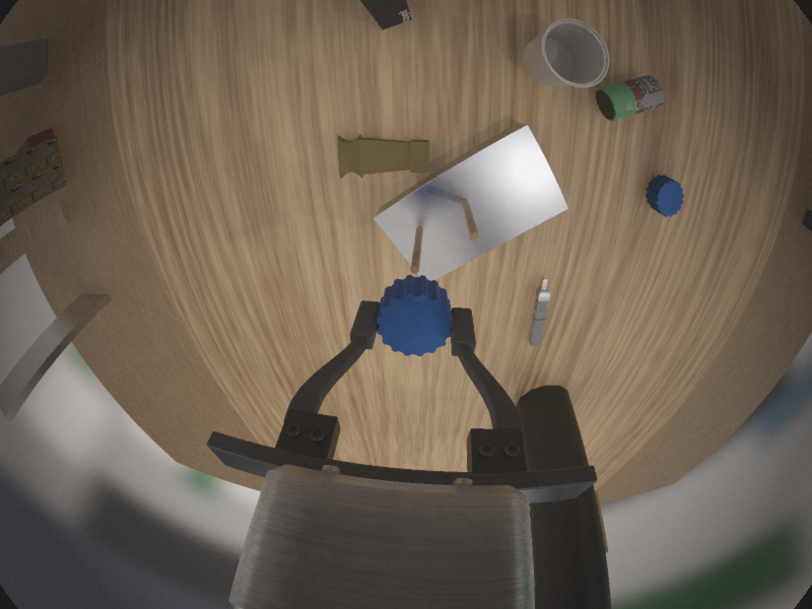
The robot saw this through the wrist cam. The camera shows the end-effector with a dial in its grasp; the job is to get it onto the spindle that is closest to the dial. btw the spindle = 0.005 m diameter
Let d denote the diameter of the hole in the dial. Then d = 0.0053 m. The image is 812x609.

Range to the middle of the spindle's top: 16.9 cm
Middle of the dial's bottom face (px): (415, 305)
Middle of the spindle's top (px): (414, 270)
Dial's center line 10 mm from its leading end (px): (414, 317)
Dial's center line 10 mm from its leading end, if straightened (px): (413, 319)
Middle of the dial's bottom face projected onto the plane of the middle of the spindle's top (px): (418, 274)
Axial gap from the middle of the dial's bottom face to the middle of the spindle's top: 29.7 mm
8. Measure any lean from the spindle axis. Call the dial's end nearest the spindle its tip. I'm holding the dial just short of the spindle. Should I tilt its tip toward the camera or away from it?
Toward the camera.
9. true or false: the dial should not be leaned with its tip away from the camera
true
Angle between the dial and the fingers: 5.0°
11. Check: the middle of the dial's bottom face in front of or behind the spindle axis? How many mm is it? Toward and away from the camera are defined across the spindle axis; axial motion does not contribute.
2.2 mm behind
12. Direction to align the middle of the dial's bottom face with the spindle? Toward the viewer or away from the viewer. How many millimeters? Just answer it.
2.2 mm toward
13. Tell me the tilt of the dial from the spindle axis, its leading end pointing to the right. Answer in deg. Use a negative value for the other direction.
-2.5
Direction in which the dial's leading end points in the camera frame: [0.04, -0.53, 0.84]
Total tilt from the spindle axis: 5.0°
